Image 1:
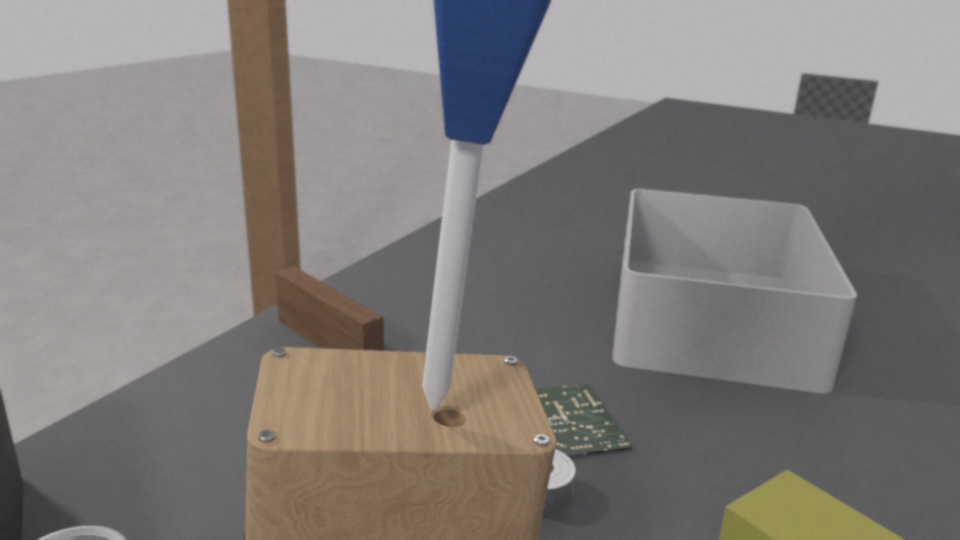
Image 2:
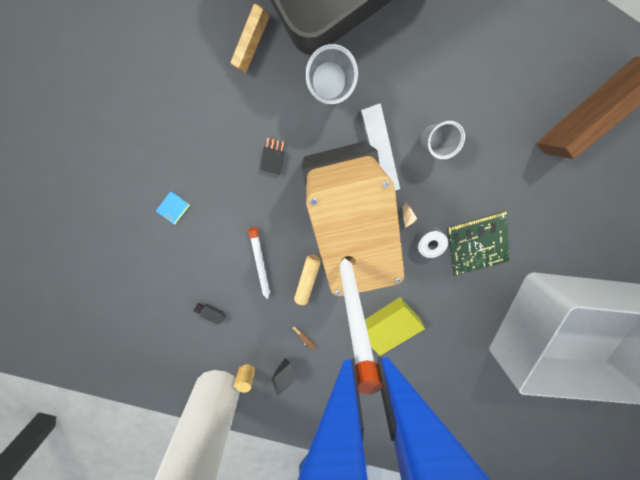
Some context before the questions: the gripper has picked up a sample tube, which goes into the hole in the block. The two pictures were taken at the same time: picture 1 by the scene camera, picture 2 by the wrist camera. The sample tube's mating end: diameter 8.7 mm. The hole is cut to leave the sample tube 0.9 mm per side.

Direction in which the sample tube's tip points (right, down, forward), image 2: [-0.03, -0.49, 0.87]
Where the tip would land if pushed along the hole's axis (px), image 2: (343,256)
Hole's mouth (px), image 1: (450,415)
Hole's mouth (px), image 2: (348,262)
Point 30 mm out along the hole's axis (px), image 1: (461,331)
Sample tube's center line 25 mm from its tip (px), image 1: (442,337)
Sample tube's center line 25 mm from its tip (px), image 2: (348,281)
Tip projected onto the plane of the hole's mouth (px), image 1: (432,419)
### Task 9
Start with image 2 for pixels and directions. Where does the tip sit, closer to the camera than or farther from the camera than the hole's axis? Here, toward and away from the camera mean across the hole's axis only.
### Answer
Closer
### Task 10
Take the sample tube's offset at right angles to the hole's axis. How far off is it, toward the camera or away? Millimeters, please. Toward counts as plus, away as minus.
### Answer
+6 mm
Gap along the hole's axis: 4 mm
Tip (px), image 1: (433,408)
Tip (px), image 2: (344,259)
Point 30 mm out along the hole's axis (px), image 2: (353,288)
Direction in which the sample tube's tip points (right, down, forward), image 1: [-0.13, 0.92, 0.38]
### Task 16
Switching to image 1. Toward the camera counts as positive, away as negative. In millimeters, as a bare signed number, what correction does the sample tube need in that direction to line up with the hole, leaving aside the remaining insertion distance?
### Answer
-3
